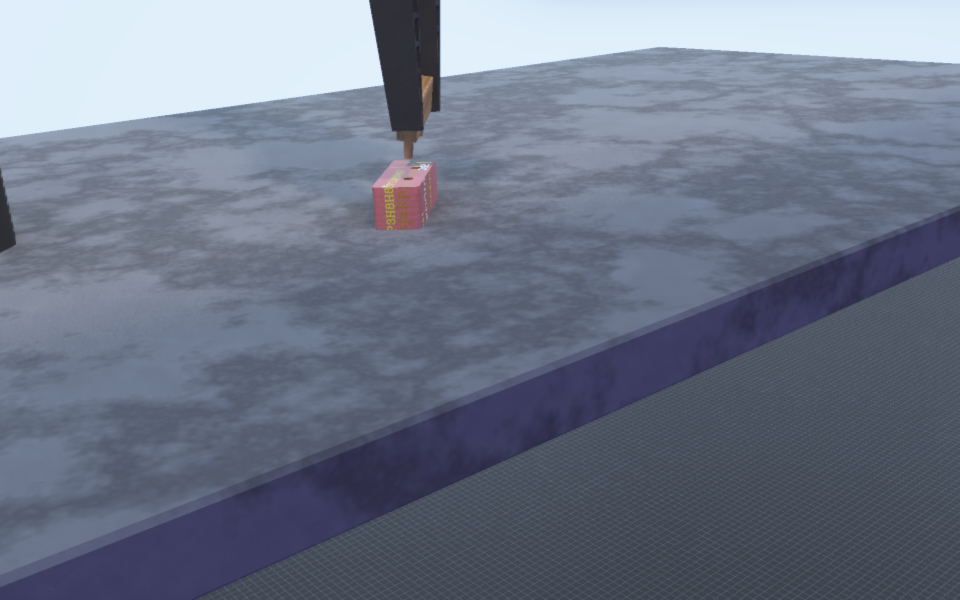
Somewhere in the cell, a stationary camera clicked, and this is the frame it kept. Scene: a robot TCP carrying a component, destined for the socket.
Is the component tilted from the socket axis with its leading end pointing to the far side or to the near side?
far side

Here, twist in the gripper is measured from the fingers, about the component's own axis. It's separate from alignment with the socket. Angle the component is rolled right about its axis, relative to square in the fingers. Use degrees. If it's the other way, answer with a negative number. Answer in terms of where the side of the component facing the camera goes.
1.0

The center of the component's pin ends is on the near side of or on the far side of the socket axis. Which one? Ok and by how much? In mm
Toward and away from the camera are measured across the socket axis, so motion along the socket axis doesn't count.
Can't tell exactly from this view: probably between 13.0 mm to the near side and 2.0 mm to the near side. A closer look or another angle would help.

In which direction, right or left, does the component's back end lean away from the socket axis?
right

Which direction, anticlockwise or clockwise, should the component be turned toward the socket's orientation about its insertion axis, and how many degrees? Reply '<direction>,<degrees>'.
anticlockwise,3.3

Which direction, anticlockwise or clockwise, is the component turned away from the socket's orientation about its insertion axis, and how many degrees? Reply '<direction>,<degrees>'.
clockwise,3.3

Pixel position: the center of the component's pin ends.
(413,146)

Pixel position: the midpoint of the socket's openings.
(412,173)

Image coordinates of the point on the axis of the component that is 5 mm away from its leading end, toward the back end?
(413,137)

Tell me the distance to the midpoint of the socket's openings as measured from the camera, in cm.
56.3 cm

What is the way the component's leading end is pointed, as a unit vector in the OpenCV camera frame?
[-0.08, 0.82, 0.57]

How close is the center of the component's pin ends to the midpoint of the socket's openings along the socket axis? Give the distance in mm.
16.1 mm

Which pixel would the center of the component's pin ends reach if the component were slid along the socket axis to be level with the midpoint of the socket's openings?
(415,175)
